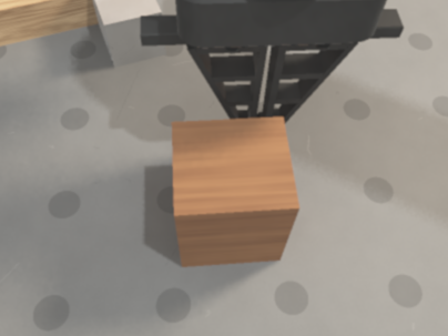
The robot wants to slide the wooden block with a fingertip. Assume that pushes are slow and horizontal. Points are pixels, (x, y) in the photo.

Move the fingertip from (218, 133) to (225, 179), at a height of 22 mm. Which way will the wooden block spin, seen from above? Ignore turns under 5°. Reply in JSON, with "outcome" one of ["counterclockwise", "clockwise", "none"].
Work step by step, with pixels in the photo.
In the photo, it goes mostly down.
The center of mass is at (229, 196). Projected to the push's height, it's at (229, 201).
The push's line passes through the center of mass.
Pushing down, through the center of mass, slides it with almost no turn.
Answer: {"outcome": "none"}
